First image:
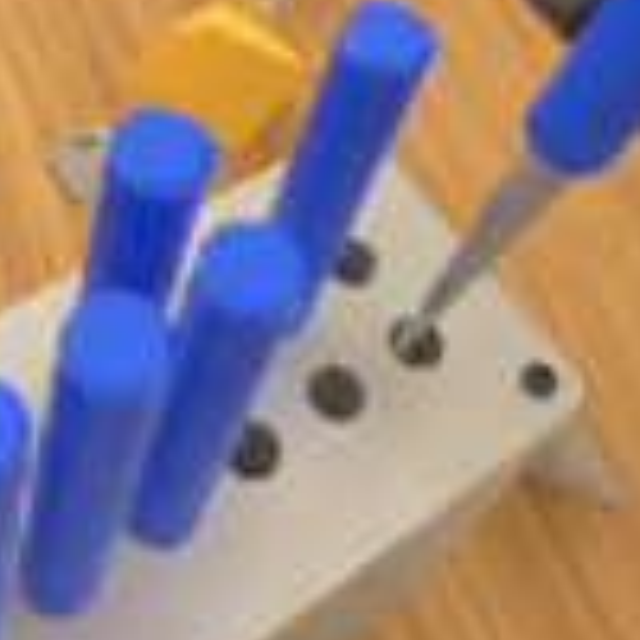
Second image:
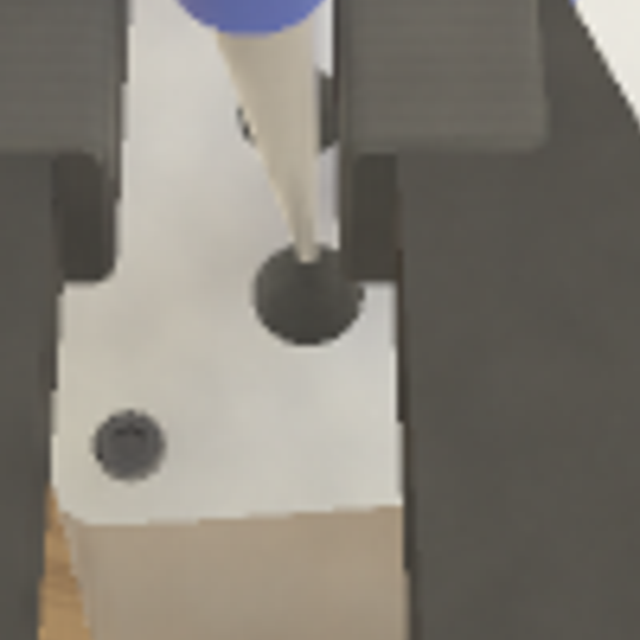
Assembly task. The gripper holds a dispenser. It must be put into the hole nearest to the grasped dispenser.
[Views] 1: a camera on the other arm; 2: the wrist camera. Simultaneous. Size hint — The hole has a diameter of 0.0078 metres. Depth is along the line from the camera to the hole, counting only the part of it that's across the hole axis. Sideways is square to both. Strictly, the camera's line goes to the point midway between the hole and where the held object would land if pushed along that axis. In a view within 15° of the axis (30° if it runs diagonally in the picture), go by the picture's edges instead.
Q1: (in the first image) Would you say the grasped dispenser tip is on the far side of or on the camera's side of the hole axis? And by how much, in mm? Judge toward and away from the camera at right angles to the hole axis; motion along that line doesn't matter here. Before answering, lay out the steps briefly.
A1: The first image: tip at [398, 350], hole at [416, 342]
The second image: tip at [308, 253], hole at [307, 294]
Let g be the gap along the axis, d the offset away from the first image's camera, and s the offset to the right in the first image
s ≈ -1.3 mm
In the first image it looks -2.2 mm out along the axis: 0.53 g + 0.85 d + 0.01 s = -2.2
In the second image it looks 2.9 mm out along the axis: 0.29 g - 0.84 d - 0.45 s = 2.9
Solving: g = 0.2 mm, d = -2.7 mm
Final answer: 2.7 mm to the camera's side
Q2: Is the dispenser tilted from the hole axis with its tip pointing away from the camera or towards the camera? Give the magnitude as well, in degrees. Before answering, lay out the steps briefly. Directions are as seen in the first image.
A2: Tip at [398, 350]
50 mm back along its center line: [548, 161]
If it were straight, that would be at [528, 136]
The difference has a component of 10.9 px towards the camera
At about 7.24 px/mm, that's 10.9 / 7.24 = 1.5 mm
Its back end leans asin(1.5 / 50) = 2° that way, so its tip points away from the camera
Final answer: 2° away
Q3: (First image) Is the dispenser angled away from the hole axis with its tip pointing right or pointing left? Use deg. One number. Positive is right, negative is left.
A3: -3
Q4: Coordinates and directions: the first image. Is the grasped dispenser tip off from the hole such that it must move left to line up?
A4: No
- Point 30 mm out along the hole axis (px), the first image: [488, 225]
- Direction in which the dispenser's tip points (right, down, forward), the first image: [-0.20, 0.58, 0.79]
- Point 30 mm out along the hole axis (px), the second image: [313, 155]
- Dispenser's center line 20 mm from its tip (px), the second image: [290, 161]
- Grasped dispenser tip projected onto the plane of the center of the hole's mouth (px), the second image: [308, 254]
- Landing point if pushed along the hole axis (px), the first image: [398, 351]
